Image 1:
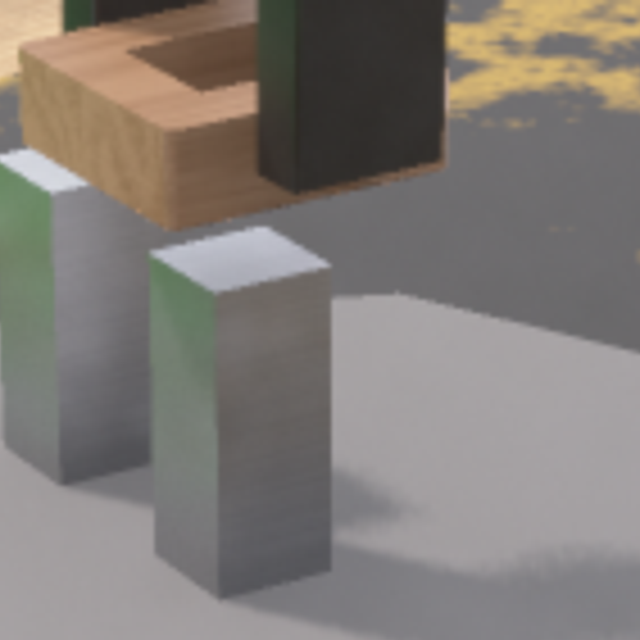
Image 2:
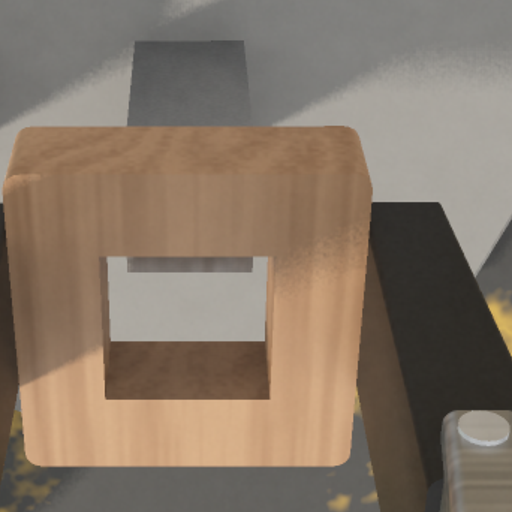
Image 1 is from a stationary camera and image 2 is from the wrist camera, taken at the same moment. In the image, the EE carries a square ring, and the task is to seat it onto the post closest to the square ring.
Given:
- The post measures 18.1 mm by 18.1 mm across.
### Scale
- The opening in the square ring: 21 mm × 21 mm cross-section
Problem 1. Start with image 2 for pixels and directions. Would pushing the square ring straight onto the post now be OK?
Yes. It's lined up and straight, so guide it straight on.
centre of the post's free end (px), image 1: (239, 258)
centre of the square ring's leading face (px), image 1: (231, 155)
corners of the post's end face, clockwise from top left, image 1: (148, 252), (263, 225), (332, 265), (214, 293)
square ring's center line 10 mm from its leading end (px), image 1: (230, 82)
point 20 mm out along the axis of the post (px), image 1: (238, 115)
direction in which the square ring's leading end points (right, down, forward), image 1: [0.06, 0.86, 0.52]
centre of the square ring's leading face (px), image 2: (187, 274)
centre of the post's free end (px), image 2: (189, 216)
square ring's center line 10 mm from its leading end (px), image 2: (187, 315)
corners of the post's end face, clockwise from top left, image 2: (123, 158), (255, 158), (252, 272), (127, 272)
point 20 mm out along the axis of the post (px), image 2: (190, 290)
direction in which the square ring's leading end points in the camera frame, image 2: [0.00, -0.55, 0.84]
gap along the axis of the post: 14.6 mm
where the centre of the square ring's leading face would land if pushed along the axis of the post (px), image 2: (187, 221)
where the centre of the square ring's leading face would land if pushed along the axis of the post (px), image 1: (233, 259)
